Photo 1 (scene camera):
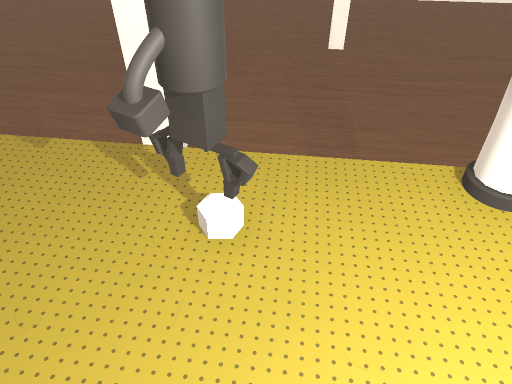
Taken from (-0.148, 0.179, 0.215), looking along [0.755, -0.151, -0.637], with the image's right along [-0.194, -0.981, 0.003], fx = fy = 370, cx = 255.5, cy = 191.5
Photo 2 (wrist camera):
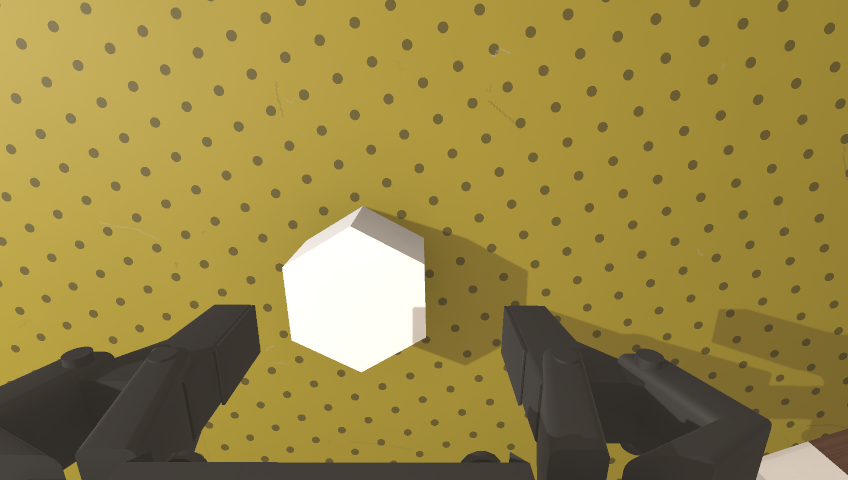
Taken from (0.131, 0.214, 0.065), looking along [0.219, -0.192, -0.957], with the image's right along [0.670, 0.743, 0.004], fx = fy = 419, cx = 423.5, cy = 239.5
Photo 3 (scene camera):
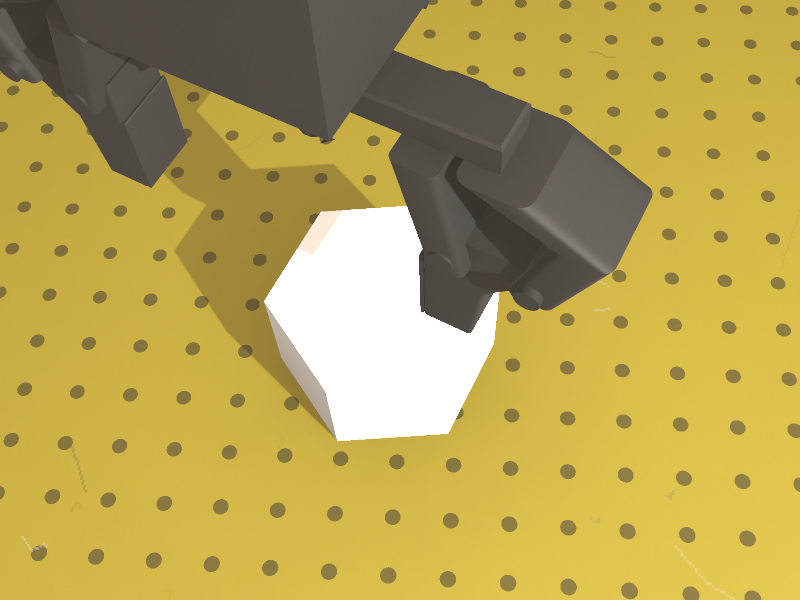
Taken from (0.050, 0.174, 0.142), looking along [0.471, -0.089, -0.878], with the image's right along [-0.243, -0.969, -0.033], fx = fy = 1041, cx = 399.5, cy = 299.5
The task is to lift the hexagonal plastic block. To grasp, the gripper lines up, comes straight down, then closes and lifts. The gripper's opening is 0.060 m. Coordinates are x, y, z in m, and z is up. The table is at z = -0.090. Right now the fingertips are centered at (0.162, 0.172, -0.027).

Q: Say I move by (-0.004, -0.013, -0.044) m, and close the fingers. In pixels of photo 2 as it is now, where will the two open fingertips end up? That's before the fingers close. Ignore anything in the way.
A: (272, 282) and (443, 282)

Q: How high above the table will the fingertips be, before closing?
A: 0.019 m

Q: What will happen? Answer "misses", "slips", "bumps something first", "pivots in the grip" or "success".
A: success

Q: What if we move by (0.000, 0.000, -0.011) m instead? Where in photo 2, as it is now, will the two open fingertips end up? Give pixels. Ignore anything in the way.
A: (272, 309) and (495, 310)

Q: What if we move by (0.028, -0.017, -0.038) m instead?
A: (325, 356) and (494, 356)

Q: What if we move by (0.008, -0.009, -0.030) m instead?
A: (293, 314) and (479, 315)

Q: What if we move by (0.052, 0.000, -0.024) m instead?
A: (405, 398) and (589, 398)

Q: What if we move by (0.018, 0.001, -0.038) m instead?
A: (341, 307) and (516, 307)

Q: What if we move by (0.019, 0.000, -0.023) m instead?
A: (332, 332) and (527, 332)

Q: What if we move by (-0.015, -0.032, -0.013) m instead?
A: (161, 339) and (374, 340)

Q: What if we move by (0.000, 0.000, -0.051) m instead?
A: (310, 259) and (476, 260)
